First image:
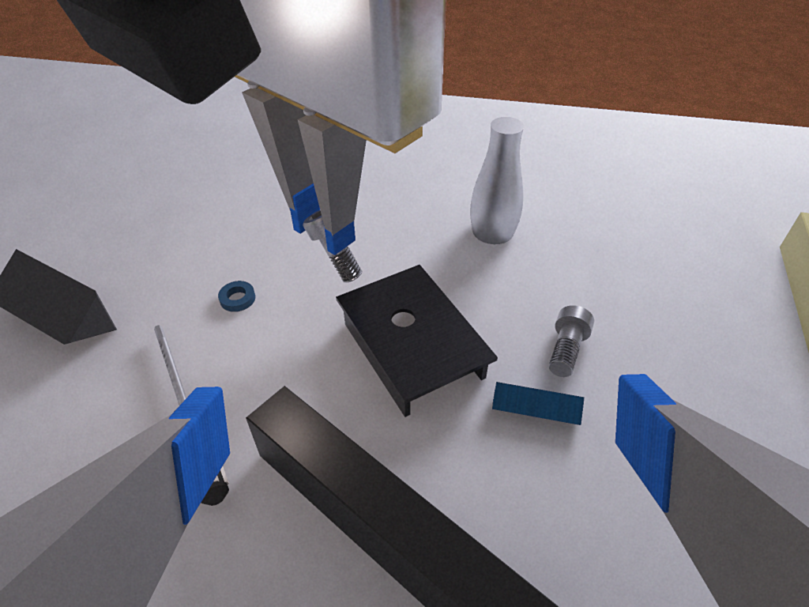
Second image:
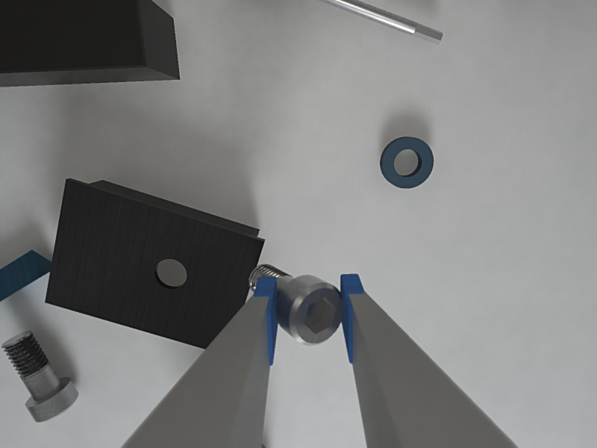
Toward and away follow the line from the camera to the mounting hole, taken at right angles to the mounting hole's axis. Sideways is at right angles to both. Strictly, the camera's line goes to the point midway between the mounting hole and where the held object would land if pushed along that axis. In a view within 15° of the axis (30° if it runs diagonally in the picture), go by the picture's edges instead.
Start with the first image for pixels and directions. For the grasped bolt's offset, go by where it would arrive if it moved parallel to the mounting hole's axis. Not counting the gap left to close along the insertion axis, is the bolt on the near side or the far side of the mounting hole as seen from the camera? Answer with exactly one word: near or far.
far

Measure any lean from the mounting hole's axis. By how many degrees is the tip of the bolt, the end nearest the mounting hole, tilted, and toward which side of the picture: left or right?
23° to the right

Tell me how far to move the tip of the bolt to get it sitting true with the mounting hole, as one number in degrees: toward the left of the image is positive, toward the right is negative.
23°

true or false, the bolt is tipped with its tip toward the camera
true

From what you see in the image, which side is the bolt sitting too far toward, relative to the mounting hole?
The left
